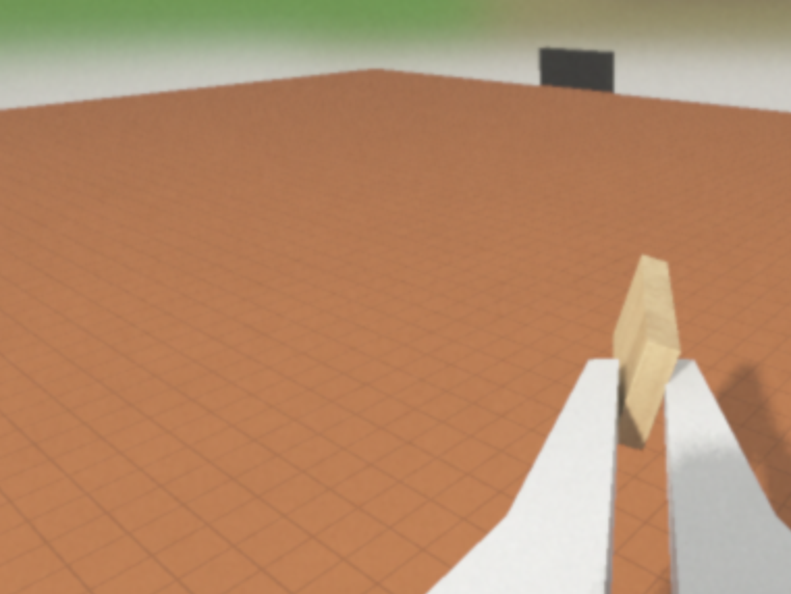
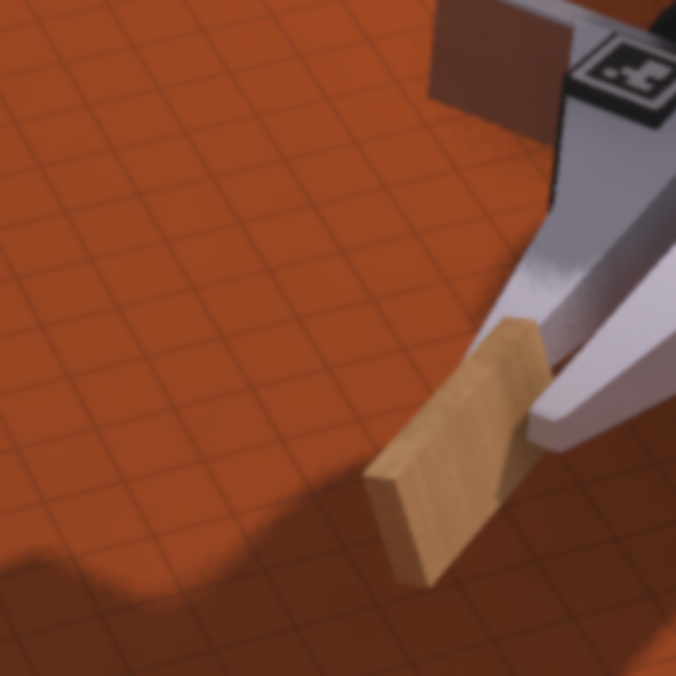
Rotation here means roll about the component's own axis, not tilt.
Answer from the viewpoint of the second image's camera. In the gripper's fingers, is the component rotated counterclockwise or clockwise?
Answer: Counterclockwise

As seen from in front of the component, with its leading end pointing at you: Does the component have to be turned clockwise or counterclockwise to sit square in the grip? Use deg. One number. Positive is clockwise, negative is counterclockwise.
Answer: 19

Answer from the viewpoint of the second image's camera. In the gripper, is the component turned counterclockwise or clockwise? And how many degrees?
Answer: Counterclockwise, 19 degrees
